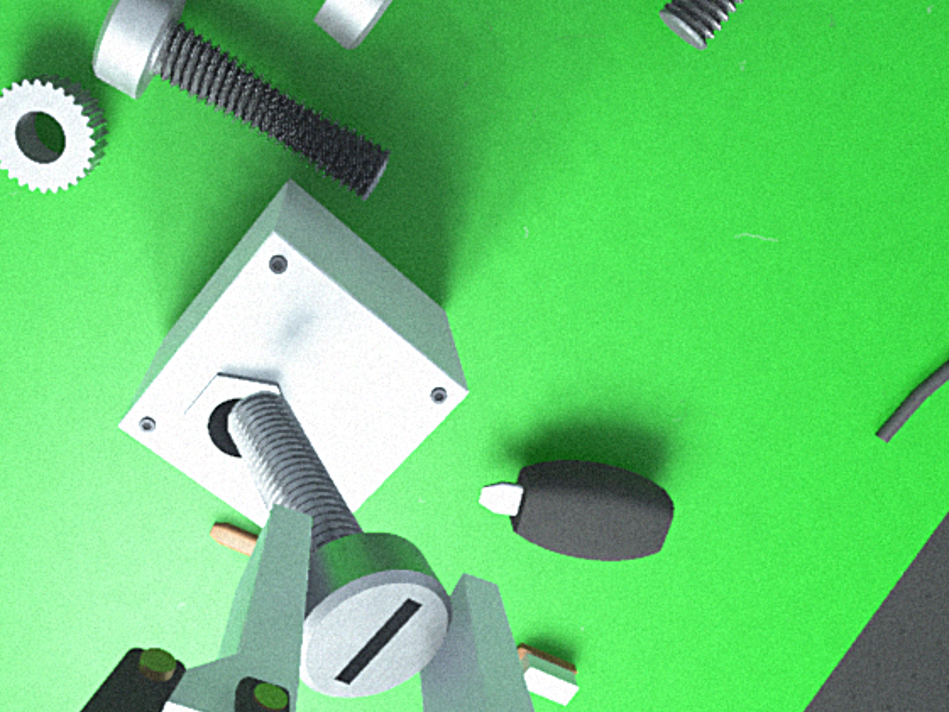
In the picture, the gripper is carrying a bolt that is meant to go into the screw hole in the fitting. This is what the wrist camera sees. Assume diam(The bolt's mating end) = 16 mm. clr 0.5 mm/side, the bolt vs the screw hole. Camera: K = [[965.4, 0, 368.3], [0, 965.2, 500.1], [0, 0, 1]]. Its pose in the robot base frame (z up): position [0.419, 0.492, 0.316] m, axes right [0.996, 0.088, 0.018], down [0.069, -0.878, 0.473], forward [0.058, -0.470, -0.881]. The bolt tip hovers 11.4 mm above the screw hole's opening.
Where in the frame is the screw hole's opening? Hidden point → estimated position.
(240, 428)
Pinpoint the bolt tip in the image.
(259, 418)
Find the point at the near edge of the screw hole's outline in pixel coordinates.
(247, 398)
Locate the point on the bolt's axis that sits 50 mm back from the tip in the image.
(327, 546)
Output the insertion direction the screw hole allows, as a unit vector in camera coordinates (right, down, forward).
[-0.02, -0.47, 0.88]
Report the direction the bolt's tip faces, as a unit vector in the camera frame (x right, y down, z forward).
[-0.35, -0.57, 0.74]
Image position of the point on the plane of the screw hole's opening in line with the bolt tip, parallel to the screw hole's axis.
(263, 399)
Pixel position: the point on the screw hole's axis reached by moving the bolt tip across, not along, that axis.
(235, 447)
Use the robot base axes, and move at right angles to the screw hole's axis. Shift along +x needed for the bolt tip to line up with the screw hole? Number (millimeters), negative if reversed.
-5.5
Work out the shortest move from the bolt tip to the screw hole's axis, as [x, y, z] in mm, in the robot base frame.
[-5.5, -8.2, 0.0]
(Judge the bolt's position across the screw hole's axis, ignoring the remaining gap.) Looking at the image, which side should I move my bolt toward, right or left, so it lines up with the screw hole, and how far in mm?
Left, 4.0 mm
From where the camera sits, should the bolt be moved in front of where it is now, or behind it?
behind
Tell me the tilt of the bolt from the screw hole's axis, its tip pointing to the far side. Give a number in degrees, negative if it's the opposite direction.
-4
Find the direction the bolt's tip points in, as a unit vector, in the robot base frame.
[-0.35, 0.12, -0.93]
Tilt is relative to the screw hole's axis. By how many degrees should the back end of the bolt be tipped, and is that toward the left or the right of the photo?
21°, toward the left.
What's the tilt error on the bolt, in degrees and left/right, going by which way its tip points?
21° left
